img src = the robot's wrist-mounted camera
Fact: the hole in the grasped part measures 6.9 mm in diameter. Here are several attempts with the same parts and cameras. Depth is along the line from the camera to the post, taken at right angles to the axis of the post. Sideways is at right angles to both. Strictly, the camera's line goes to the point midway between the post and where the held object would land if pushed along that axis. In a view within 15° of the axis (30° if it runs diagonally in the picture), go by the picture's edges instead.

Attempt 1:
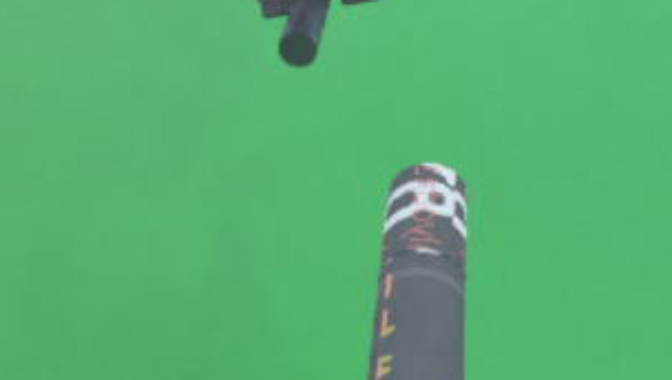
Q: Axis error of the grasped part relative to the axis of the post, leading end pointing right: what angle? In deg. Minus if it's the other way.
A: 0

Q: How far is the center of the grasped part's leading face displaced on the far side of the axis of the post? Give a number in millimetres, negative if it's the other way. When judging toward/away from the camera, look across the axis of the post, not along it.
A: 4

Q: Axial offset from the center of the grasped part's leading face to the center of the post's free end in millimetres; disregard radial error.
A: 27 mm

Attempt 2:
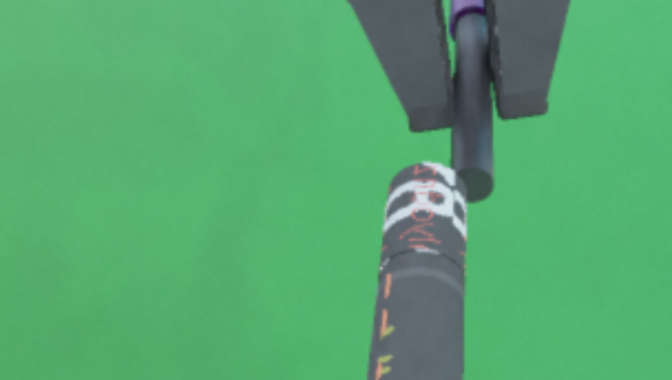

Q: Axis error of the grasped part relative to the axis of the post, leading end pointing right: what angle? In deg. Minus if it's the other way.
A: 0

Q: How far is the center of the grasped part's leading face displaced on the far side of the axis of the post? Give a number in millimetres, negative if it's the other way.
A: 0

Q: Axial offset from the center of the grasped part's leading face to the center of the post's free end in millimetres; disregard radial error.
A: 3 mm

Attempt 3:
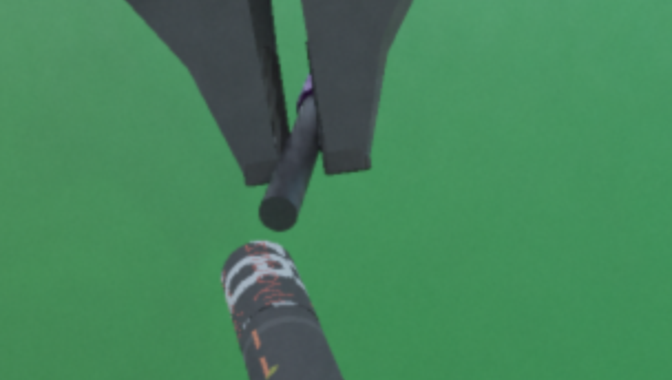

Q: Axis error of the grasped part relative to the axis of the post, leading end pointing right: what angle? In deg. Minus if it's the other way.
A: -18

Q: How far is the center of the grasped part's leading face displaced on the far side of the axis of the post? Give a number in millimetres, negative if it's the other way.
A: 4

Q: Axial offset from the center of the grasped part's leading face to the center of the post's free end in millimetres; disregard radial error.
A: 12 mm

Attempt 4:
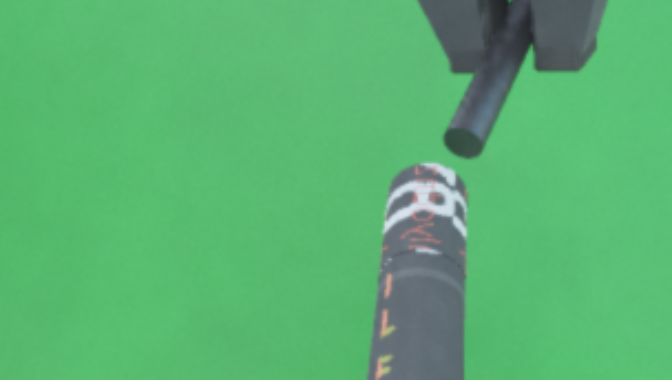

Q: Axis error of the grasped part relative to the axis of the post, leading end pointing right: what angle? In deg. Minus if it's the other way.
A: -14

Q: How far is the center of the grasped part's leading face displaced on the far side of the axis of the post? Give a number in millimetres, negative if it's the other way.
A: -3

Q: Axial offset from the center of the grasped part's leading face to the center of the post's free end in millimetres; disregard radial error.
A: 14 mm

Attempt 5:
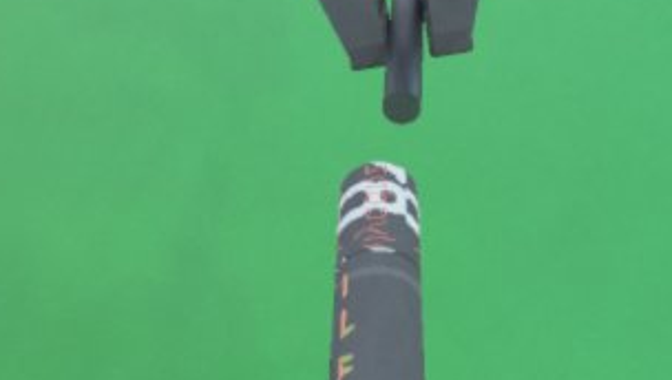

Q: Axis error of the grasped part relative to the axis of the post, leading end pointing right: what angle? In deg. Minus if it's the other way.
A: -2

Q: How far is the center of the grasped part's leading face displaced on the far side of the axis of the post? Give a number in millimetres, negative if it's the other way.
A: -1

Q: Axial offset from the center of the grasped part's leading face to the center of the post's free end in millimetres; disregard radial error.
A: 24 mm

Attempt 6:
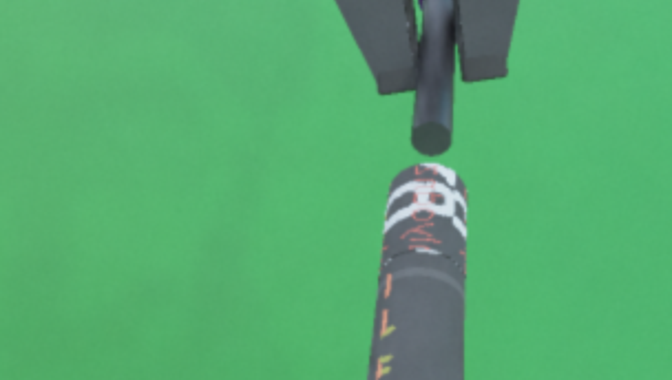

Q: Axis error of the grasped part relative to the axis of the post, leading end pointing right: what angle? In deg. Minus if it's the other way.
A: 0

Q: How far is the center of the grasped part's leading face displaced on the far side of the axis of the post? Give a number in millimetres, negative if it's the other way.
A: 0

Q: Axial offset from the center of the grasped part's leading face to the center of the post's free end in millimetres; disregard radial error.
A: 14 mm

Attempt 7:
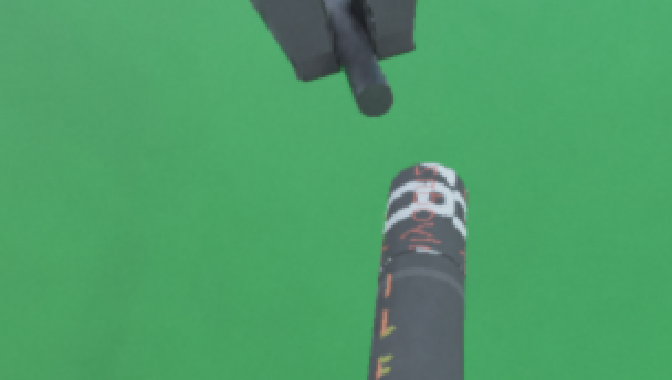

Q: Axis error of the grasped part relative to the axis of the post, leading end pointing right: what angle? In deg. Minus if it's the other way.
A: 16

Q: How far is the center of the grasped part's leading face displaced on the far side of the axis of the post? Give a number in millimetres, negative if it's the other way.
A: 0

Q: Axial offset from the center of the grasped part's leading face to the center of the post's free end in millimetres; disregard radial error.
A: 31 mm

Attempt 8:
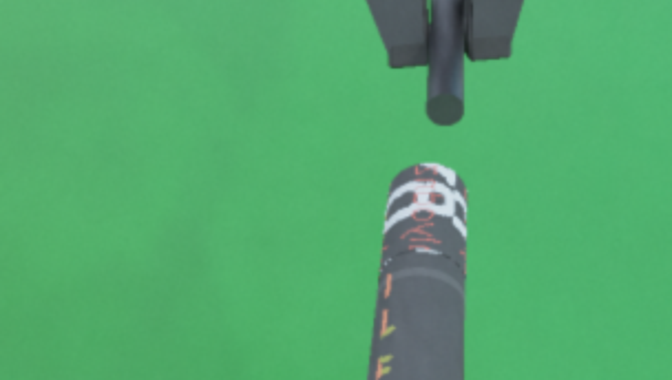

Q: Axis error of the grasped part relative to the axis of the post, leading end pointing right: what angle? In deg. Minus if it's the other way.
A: 1

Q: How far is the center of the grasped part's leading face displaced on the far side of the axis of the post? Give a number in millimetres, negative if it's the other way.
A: -3

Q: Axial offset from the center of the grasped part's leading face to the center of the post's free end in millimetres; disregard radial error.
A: 26 mm
